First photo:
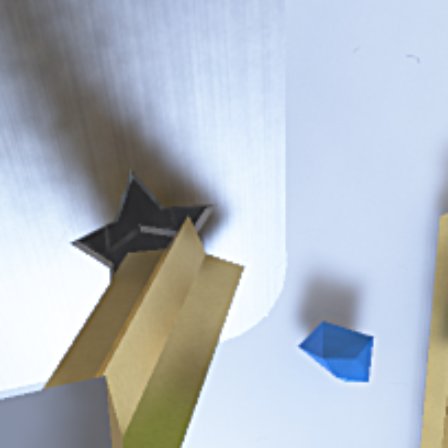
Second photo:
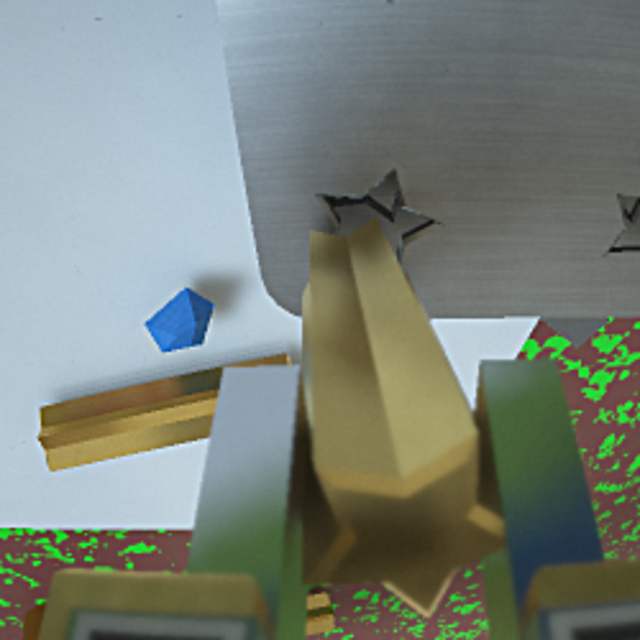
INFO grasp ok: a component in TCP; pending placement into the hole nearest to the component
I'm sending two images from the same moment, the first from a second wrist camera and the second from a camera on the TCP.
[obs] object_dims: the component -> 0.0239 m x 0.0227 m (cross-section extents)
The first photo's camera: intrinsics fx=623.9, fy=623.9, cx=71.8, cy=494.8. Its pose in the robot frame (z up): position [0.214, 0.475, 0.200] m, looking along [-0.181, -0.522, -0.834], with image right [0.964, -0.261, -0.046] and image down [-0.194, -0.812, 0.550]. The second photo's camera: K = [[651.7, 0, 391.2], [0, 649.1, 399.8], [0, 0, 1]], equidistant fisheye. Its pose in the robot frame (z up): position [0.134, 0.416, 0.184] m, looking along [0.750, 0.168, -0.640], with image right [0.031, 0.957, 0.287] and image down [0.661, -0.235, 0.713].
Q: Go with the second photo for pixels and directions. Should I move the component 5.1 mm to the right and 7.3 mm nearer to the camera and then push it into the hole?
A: Not yet. Swing the component's tail end 5° to the left and 21° further from the camera, pivoting on its leading end. Turn it 11° anticlockwise, as seen from its tail end. Then make that move, and slide it straight in.
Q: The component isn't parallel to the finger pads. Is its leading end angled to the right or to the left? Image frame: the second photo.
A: Left
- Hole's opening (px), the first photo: (145, 246)
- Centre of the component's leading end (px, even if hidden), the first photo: (185, 274)
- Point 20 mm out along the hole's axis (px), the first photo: (155, 299)
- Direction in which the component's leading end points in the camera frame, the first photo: [0.34, -0.69, 0.64]
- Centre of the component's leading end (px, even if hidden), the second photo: (351, 264)
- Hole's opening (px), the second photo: (374, 226)
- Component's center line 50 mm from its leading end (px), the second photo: (371, 353)
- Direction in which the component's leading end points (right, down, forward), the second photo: [-0.12, -0.47, 0.88]
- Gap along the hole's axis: 4.9 mm
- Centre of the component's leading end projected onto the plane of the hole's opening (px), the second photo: (351, 252)
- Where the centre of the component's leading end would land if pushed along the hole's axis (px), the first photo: (181, 262)
